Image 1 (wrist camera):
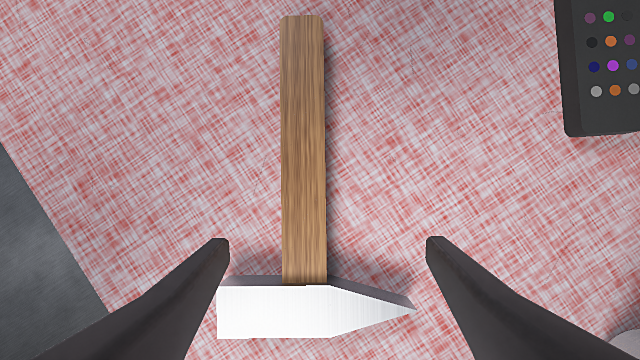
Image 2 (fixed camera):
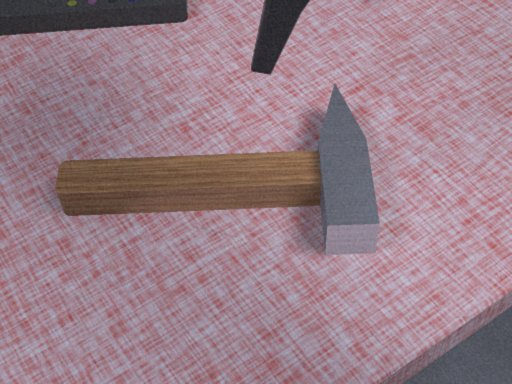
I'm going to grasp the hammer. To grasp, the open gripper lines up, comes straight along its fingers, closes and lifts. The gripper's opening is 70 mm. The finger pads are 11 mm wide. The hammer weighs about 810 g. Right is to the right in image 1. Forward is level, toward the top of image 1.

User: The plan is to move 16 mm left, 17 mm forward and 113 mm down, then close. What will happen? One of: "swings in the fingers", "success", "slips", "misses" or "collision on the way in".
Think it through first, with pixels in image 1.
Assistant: Open fingertips: [248, 197] and [356, 195]
Their height above the table: 18 mm
Way in: clear.
The fingers overlap it by 7 mm from their tips.
Width at the pads: 27 mm
Once gripped, the pads press on it head-on.
Weight: about 810 g
Center of mass: [299, 290]
That's more twist than the pads can resist.
Answer: swings in the fingers

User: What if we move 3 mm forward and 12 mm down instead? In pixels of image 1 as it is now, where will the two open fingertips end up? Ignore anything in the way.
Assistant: [237, 238] and [417, 236]

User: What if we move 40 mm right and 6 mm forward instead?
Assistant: [342, 233] and [540, 231]

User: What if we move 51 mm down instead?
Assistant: [255, 234] and [399, 233]

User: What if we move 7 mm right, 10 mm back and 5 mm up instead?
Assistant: [246, 281] and [451, 280]

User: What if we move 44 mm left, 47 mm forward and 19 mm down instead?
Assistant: [134, 128] and [304, 126]

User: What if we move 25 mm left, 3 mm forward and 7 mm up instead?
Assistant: [152, 244] and [357, 242]

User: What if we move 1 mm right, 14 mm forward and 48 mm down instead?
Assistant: [256, 206] and [401, 204]

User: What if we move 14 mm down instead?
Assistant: [238, 245] and [416, 243]
